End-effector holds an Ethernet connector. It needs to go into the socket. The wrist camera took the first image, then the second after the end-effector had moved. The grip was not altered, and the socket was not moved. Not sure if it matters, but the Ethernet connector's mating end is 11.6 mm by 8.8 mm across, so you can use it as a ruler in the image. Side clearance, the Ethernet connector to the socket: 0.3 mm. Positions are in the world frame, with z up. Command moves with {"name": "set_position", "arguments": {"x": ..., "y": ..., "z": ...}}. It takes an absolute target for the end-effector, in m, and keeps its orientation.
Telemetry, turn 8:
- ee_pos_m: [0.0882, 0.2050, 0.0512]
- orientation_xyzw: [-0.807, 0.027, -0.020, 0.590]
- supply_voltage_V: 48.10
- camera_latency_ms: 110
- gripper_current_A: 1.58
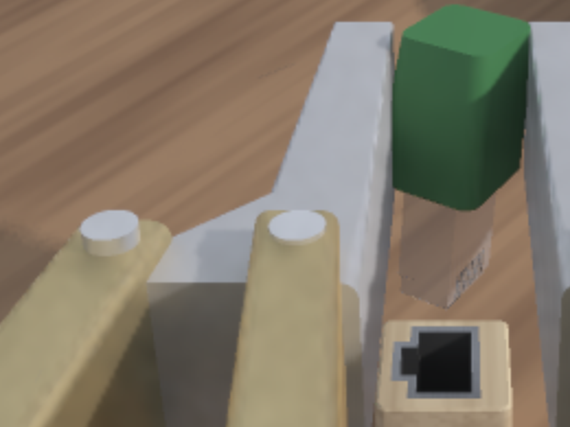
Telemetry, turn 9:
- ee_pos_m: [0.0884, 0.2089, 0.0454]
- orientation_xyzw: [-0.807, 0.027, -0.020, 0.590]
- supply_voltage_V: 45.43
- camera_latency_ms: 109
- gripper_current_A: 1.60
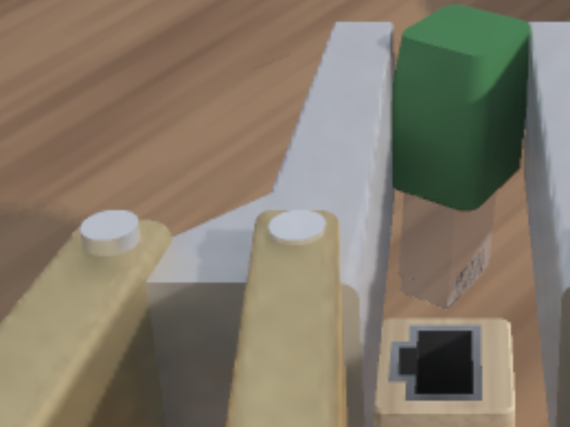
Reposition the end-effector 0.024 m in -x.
{"name": "set_position", "arguments": {"x": 0.0644, "y": 0.2089, "z": 0.0454}}
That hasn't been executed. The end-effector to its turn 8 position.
{"name": "set_position", "arguments": {"x": 0.0882, "y": 0.2050, "z": 0.0512}}
